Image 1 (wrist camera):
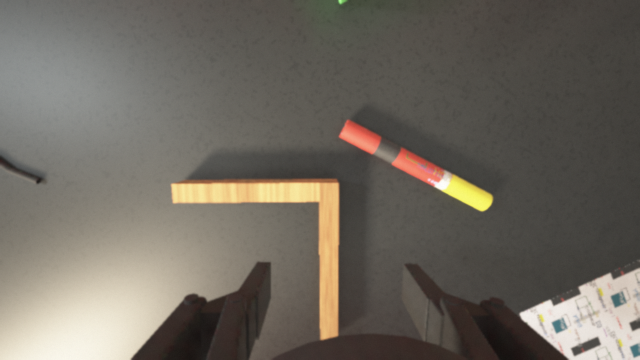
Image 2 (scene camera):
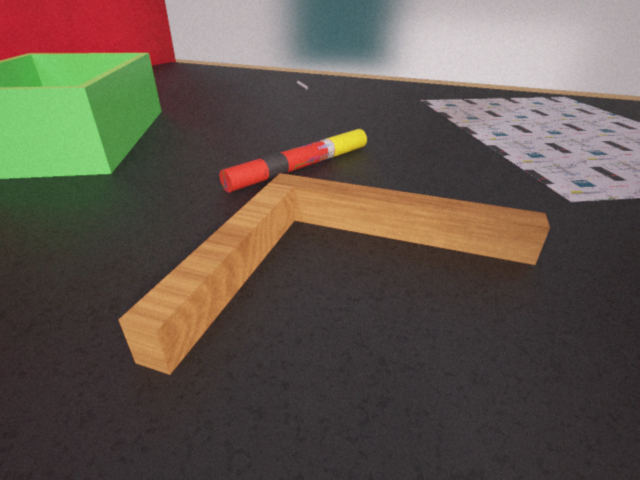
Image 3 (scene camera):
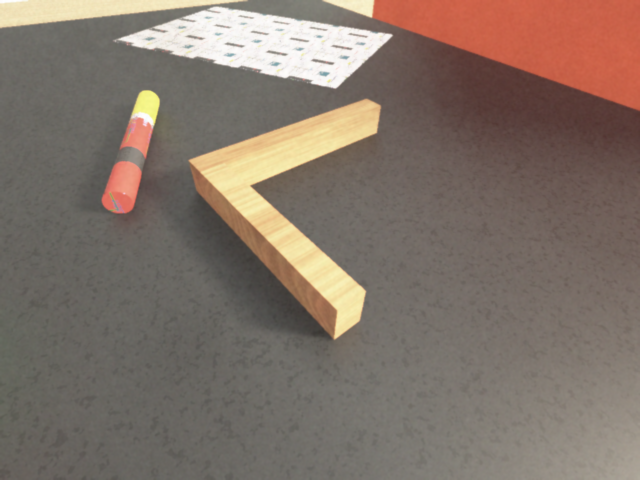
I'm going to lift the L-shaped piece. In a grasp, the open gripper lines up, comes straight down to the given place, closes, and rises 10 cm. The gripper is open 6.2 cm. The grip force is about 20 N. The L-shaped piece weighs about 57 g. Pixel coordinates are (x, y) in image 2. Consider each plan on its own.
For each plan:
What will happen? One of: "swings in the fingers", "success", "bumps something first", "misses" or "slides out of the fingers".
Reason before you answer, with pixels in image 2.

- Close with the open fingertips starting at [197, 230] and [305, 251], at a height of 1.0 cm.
Way in: clear.
The fingers overlap it by 1.3 cm from their tips.
Width at the pads: 1.5 cm
Once gripped, the pads press on it head-on.
Weight: about 57 g
Center of mass: [330, 231], 4.4 cm horizontally from the middle of where it's gripped
The pads can hold that.
Answer: success

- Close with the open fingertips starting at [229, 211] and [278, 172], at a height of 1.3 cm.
Way in: clear.
Between the pads: nothing. They close 0.4 cm to the side of it.
Answer: misses

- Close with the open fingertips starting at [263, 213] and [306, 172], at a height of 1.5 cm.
Way in: a finger hits the L-shaped piece at [251, 199].
Answer: bumps something first
